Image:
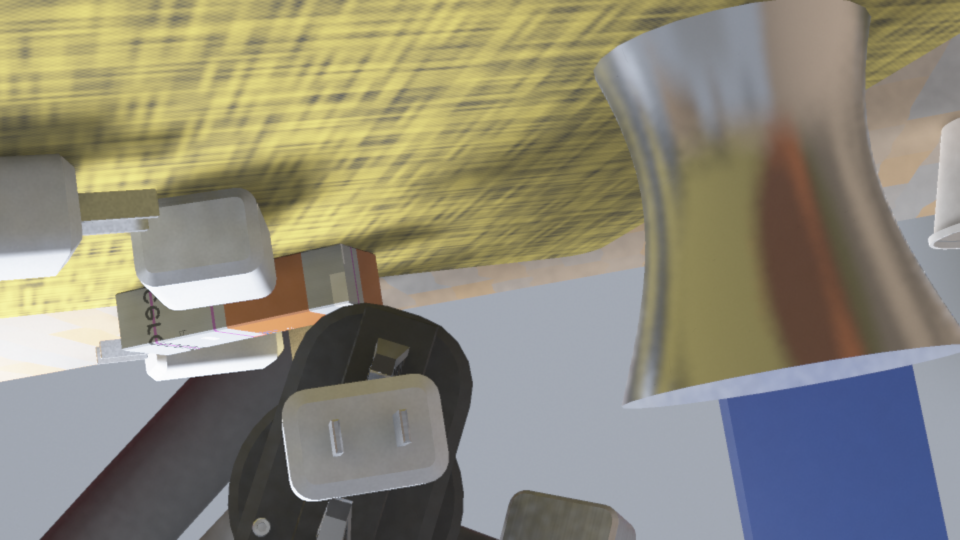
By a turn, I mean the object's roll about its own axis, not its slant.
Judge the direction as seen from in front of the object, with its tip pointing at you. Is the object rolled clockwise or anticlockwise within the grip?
anticlockwise
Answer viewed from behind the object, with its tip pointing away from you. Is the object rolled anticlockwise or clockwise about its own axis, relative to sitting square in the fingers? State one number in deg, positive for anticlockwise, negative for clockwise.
-25.9
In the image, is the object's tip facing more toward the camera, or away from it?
toward
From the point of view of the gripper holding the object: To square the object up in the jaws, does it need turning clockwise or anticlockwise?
anticlockwise
